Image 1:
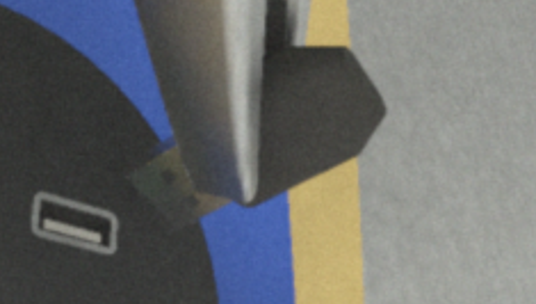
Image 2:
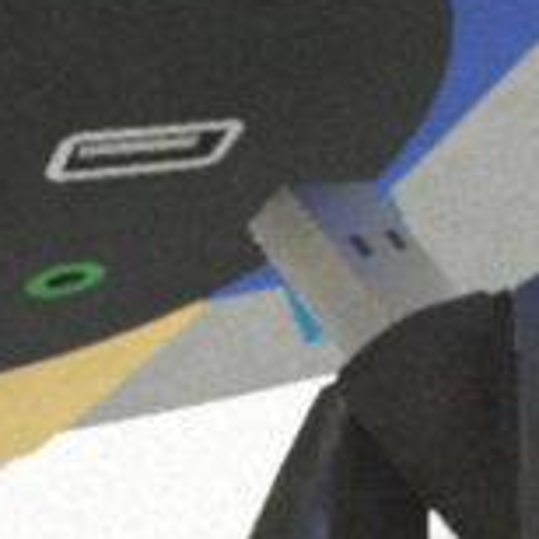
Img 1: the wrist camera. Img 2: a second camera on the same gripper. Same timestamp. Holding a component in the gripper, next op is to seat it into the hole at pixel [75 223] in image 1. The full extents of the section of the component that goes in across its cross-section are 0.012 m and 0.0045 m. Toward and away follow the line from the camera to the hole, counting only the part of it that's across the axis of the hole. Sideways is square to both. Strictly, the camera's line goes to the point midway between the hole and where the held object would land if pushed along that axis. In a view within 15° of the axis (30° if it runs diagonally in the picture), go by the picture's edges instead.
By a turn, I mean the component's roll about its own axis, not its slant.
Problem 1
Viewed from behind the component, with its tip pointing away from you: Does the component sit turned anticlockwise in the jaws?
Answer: yes
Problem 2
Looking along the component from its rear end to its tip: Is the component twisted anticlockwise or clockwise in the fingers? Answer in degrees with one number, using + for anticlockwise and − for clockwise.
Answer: +5.3
